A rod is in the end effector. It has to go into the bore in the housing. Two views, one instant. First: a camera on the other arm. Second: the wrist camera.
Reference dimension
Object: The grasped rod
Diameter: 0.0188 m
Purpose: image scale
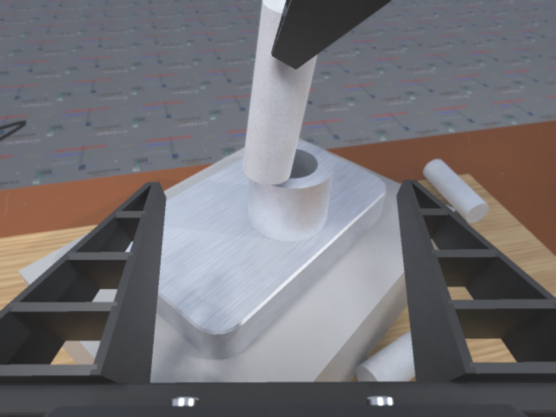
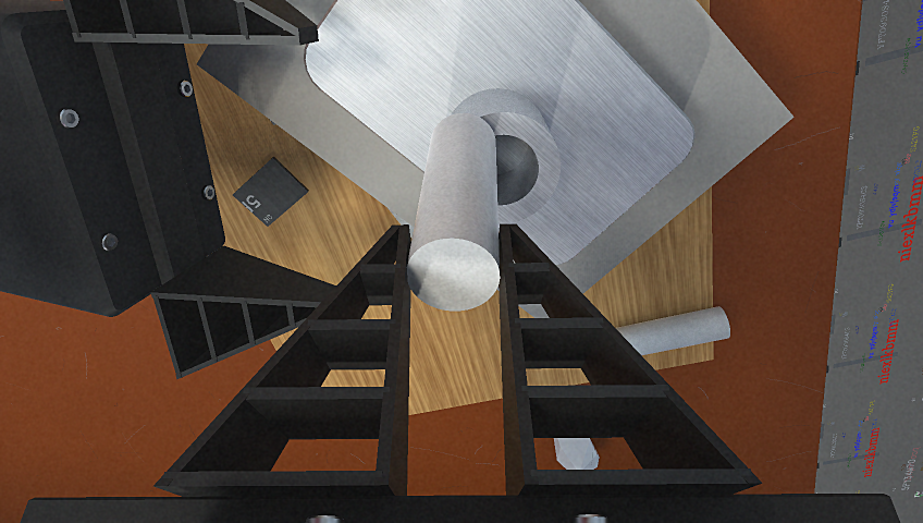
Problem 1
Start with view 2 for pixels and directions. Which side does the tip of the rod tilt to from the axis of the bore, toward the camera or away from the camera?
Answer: toward
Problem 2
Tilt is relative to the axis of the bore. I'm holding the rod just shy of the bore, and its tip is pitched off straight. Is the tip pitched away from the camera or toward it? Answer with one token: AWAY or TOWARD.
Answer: TOWARD
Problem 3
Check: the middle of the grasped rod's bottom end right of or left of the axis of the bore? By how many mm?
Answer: 10.0 mm left
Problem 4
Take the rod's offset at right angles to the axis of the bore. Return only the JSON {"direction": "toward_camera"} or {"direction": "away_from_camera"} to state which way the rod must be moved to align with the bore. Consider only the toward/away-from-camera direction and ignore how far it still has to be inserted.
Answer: {"direction": "away_from_camera"}
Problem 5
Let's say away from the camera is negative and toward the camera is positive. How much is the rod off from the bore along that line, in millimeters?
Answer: +11.7 mm
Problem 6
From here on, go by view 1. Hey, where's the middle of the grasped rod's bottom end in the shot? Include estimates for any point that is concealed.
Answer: (266, 169)
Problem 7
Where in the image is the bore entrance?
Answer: (290, 162)
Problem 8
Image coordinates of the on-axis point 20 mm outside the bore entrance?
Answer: (293, 119)
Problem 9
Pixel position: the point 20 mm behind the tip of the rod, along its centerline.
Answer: (274, 124)
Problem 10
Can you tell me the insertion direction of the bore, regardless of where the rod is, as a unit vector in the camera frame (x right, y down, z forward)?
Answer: [-0.03, 0.76, 0.64]
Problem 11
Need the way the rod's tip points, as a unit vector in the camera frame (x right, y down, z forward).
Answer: [-0.15, 0.72, 0.67]
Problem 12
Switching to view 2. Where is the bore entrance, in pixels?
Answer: (501, 171)
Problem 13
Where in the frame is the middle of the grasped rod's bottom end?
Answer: (463, 144)
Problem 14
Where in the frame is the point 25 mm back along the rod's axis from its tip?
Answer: (459, 188)
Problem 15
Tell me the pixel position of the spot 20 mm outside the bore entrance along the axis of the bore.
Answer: (507, 198)
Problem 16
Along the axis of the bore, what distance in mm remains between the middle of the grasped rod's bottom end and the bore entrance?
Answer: 4.5 mm
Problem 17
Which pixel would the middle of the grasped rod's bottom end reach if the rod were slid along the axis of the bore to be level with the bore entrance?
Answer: (462, 139)
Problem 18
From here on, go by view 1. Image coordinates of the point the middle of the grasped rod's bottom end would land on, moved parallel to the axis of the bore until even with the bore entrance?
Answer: (266, 178)
